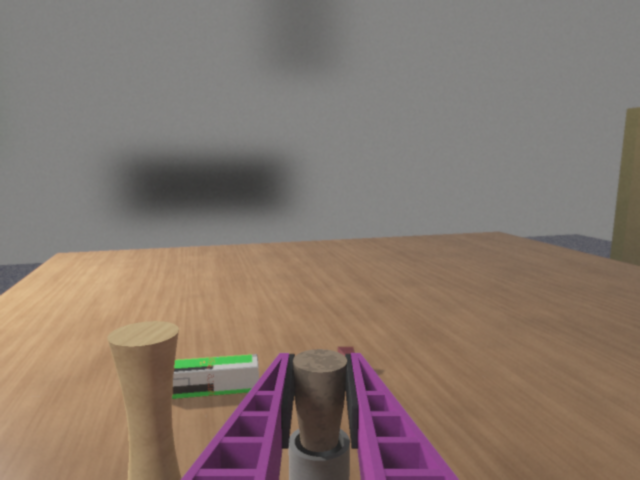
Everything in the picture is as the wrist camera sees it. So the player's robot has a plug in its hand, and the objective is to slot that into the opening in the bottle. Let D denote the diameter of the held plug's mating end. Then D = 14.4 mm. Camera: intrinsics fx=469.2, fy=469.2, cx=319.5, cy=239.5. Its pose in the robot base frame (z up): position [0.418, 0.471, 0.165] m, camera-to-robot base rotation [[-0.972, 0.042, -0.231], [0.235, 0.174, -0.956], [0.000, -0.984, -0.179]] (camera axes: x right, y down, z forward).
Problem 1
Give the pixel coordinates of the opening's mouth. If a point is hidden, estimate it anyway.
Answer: (319,441)

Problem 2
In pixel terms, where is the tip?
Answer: (319,440)

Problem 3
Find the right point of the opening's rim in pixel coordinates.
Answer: (344,441)

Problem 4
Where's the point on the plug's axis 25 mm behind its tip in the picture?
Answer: (320,360)

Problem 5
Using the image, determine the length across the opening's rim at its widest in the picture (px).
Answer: 50 px

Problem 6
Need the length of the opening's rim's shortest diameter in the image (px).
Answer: 30 px

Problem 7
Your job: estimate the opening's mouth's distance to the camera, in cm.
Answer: 15.0 cm

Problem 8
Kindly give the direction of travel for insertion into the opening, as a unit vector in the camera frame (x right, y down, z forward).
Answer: [0.00, 0.98, 0.18]

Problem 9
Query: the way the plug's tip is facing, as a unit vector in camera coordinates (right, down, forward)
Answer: [-0.01, 0.98, 0.18]

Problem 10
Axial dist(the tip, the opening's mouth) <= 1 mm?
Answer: yes

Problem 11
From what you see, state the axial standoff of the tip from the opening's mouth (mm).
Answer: 0 mm

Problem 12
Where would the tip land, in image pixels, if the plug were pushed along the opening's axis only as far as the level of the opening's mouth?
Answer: (319,441)

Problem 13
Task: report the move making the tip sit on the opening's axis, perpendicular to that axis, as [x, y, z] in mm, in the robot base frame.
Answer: [0.0, 0.0, 0.0]

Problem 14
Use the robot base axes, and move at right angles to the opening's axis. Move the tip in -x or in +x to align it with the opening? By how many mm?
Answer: 0 mm

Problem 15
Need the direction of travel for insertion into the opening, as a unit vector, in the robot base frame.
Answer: [0.00, 0.00, -1.00]

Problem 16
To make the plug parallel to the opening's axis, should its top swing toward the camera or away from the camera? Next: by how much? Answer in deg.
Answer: 0°

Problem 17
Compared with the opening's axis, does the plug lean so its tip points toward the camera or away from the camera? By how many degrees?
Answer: 0°

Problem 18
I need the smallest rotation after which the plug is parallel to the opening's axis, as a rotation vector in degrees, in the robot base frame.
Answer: [0, 0, 0]
